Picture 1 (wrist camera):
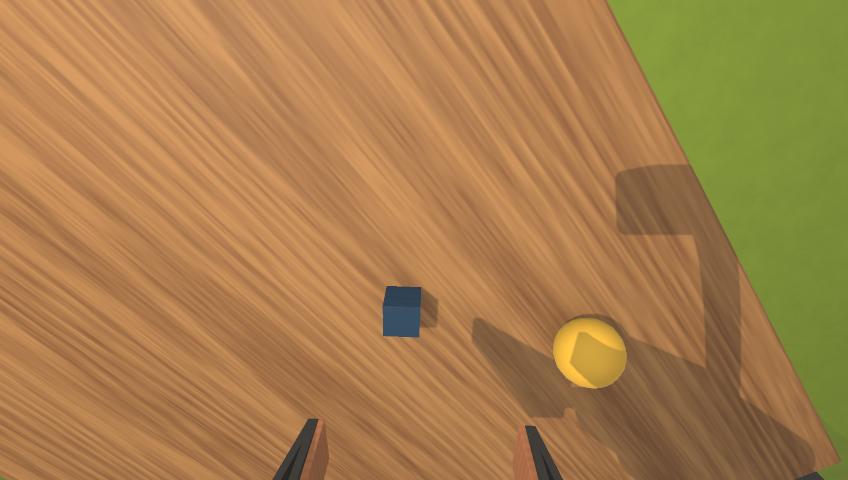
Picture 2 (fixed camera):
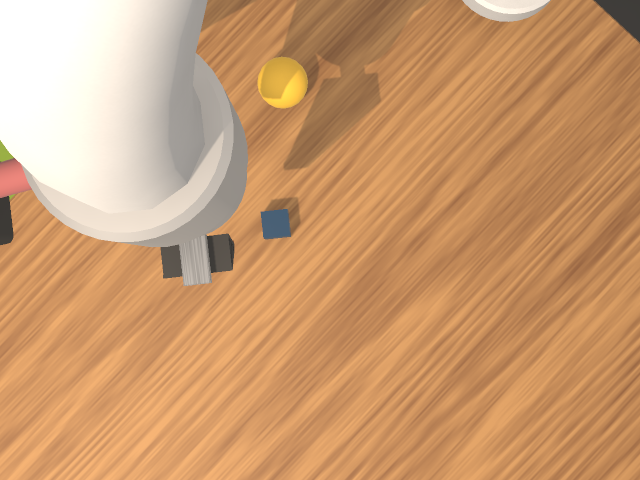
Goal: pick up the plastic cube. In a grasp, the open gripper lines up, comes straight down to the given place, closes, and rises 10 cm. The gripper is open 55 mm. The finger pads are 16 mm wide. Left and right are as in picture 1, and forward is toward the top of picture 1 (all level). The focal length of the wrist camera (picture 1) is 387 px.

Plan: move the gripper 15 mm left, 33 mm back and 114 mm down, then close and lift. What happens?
It's held firmly, and lifts cleanly.
